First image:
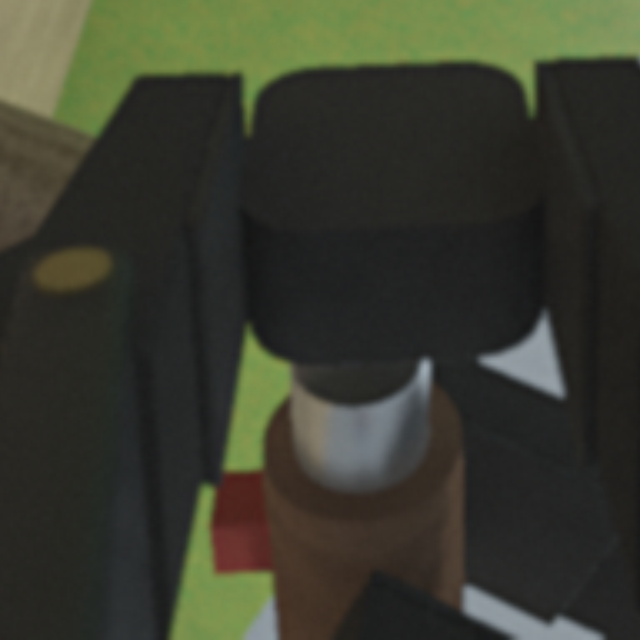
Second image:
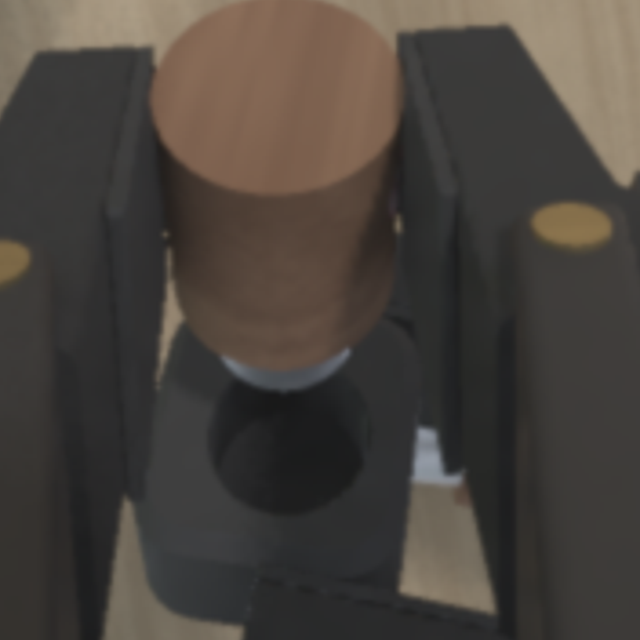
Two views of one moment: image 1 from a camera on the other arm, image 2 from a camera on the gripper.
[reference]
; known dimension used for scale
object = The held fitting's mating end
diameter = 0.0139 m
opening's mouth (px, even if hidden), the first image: [411, 283]
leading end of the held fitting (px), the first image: [358, 357]
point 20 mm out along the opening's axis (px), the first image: [415, 442]
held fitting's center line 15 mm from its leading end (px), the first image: [363, 472]
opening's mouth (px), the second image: [289, 432]
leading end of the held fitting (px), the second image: [285, 325]
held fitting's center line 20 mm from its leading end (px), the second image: [281, 201]
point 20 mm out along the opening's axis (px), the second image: [284, 319]
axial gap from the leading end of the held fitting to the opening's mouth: 9.8 mm
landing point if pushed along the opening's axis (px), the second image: [287, 378]
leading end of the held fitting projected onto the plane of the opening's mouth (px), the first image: [354, 278]

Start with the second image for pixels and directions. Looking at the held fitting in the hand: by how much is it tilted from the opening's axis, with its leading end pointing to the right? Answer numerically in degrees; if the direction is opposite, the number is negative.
-1

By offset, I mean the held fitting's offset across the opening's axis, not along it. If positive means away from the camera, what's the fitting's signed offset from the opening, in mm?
+5.6 mm

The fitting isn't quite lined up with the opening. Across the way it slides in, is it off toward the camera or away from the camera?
away
